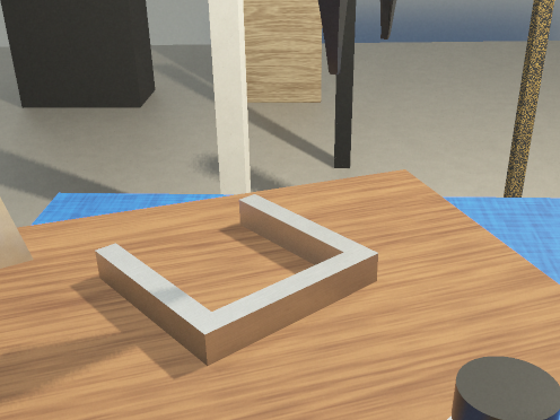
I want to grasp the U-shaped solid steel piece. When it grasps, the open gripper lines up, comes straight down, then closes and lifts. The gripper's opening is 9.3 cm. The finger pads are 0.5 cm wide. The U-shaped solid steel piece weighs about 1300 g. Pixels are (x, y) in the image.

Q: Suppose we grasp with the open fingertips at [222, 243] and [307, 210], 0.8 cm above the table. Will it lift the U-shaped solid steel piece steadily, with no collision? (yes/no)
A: no
